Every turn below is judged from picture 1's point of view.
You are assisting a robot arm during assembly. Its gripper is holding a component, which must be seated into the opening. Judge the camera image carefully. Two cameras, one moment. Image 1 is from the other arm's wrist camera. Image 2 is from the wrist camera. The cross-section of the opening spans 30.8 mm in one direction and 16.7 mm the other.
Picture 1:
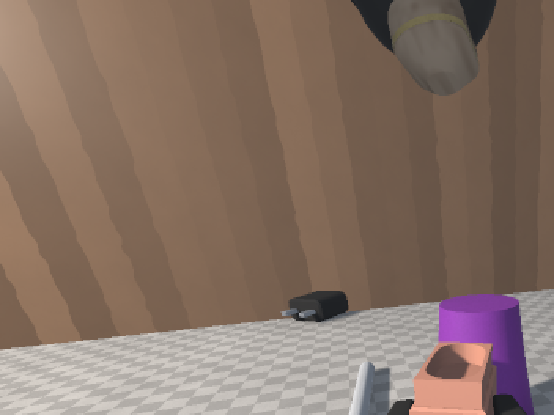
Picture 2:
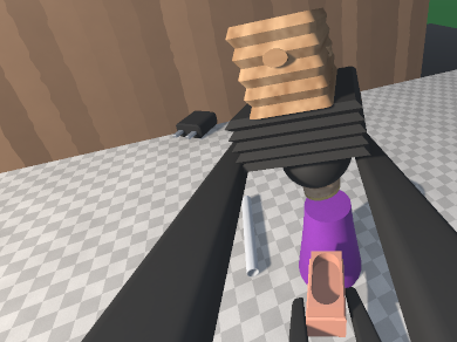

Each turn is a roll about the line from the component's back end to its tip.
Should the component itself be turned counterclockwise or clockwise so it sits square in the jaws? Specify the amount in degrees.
Clockwise, 9°
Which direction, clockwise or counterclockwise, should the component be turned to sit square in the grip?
Clockwise
